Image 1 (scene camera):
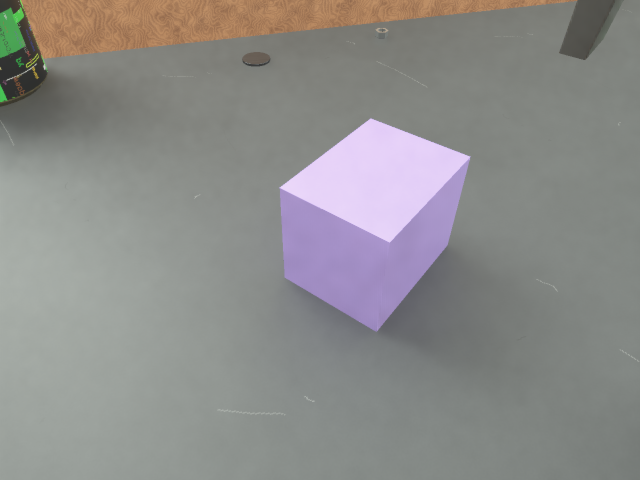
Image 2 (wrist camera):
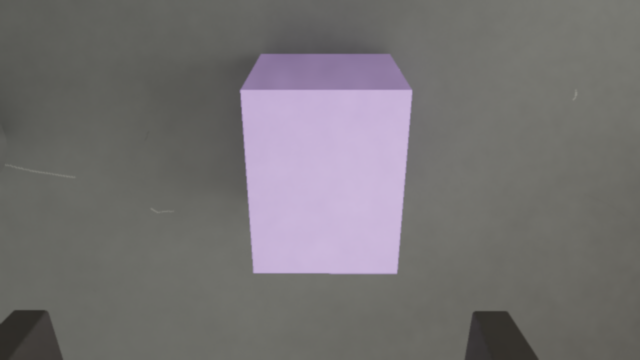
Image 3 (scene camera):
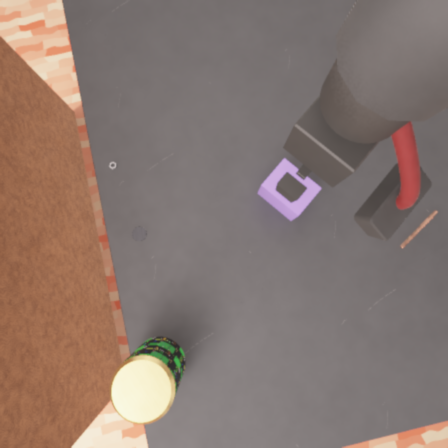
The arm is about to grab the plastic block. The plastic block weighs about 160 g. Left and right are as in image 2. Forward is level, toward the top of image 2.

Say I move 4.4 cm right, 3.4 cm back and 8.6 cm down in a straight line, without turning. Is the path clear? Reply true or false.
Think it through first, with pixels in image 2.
Path of the gripper's tip: [262, 344] to [404, 247]
Height above the table: 12.0 cm to 3.4 cm
After 8.0 cm, a finger hits the plastic block at [270, 272].
Answer: false
